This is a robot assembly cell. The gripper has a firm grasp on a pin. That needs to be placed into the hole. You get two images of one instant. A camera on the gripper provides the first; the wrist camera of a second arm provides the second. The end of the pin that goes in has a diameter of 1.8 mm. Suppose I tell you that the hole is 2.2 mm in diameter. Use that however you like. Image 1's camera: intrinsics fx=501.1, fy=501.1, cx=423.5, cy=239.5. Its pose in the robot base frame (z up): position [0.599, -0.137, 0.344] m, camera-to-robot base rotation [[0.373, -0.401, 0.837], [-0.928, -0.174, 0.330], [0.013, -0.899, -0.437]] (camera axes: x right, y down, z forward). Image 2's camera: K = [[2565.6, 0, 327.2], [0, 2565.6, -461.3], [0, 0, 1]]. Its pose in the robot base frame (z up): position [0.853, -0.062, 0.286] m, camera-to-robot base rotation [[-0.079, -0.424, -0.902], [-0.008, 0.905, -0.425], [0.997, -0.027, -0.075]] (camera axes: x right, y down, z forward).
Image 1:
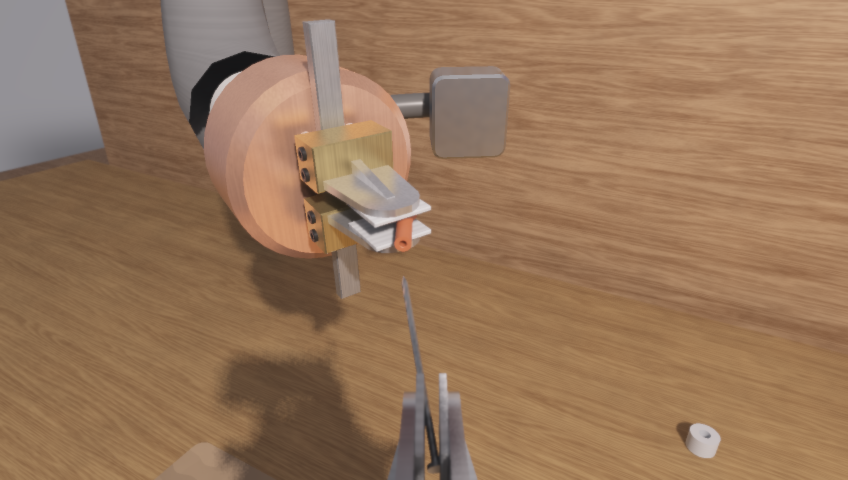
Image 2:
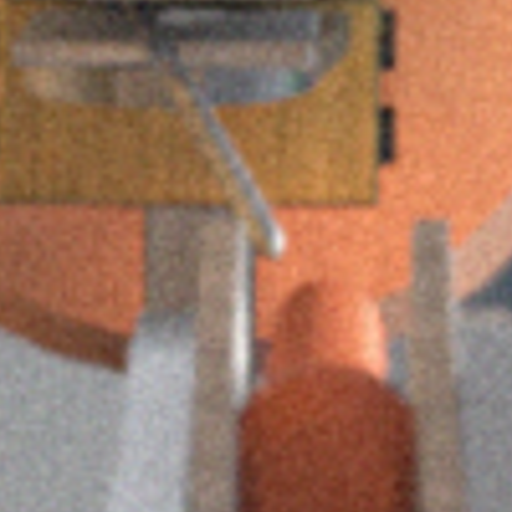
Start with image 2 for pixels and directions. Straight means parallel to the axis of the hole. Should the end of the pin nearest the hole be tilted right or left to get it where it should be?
left
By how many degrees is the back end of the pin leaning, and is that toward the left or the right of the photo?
13°, toward the left.
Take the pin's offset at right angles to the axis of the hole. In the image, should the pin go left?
No
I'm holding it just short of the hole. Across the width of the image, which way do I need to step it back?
To the right.
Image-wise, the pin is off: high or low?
High
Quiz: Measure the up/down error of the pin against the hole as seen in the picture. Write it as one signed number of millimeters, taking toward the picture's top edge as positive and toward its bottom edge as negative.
+0.6 mm
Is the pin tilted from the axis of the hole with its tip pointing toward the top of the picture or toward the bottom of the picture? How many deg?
9° down
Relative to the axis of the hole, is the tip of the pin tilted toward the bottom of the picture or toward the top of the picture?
Down
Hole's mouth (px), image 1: (403, 244)
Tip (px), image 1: (403, 276)
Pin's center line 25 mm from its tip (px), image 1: (416, 348)
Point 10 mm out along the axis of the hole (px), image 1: (401, 261)
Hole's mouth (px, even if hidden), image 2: (326, 333)
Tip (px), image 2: (277, 259)
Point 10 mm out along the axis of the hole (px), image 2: (326, 286)
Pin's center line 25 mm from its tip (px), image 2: (195, 112)
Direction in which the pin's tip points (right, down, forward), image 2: [0.22, 0.10, -0.97]
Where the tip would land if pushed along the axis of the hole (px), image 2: (271, 320)
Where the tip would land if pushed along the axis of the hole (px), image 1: (405, 251)
